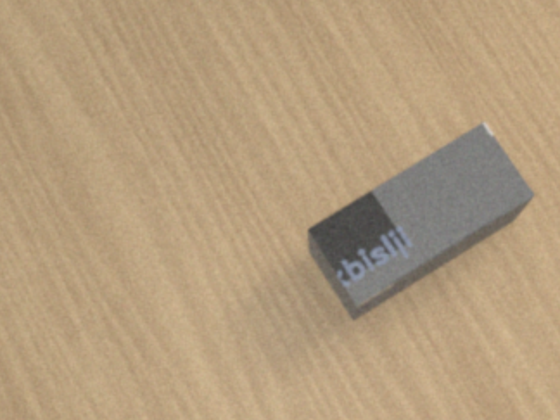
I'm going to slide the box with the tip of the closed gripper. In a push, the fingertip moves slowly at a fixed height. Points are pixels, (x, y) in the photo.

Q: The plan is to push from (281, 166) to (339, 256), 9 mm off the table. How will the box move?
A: It slides, and turns counterclockwise by about 25° (seen from above).
